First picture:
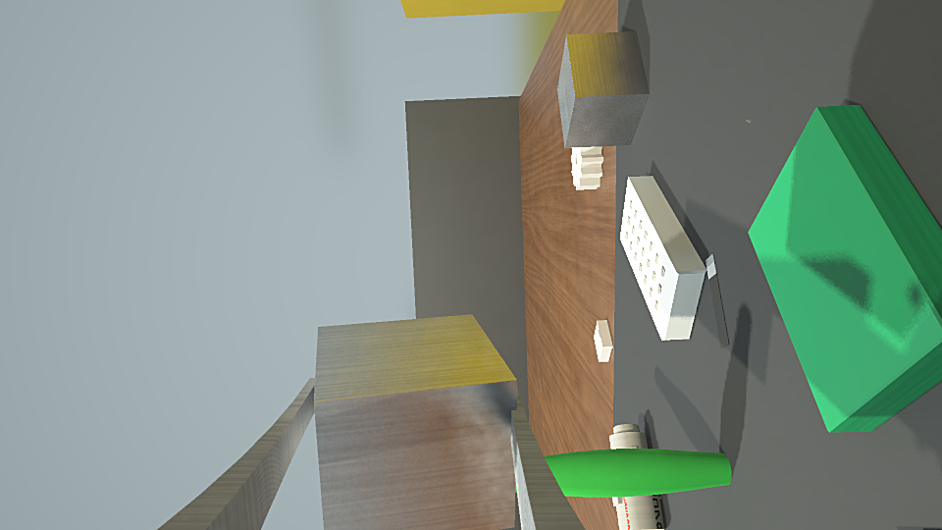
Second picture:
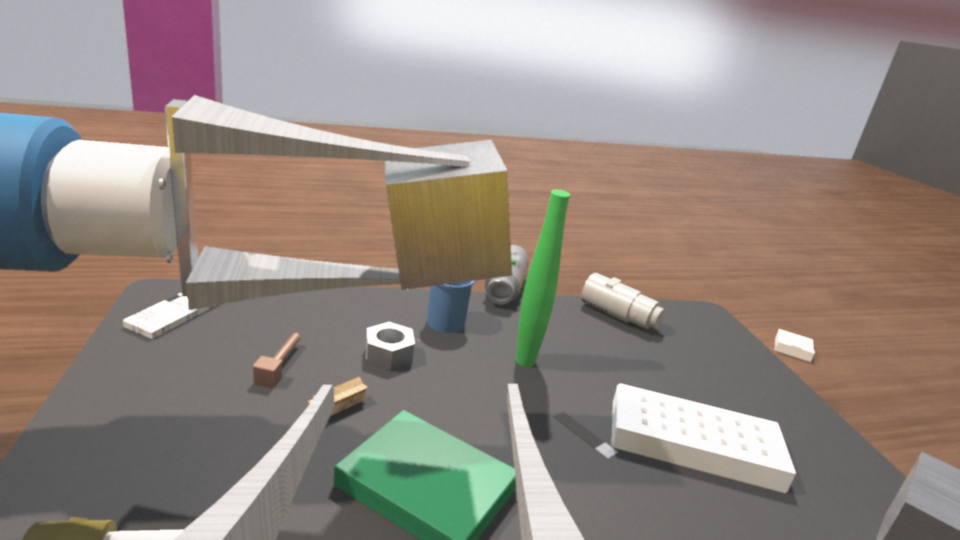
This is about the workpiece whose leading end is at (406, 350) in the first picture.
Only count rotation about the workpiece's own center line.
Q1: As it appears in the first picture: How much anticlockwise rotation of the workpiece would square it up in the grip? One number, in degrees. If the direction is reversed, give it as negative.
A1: -13
